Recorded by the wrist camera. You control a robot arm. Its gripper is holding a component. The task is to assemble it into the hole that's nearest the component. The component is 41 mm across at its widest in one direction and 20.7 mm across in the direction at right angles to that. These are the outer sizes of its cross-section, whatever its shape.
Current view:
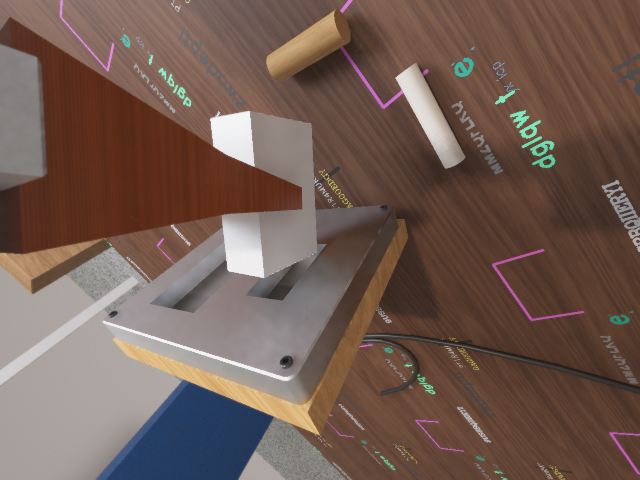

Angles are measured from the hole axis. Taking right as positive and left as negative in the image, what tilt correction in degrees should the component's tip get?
19°

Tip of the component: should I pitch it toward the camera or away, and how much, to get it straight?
Away, 11°

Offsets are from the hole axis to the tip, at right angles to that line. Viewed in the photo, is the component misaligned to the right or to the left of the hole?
Left

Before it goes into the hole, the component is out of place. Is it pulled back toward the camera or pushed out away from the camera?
Pulled back

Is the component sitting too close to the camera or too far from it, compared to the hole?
Too close

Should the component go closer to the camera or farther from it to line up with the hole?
Farther
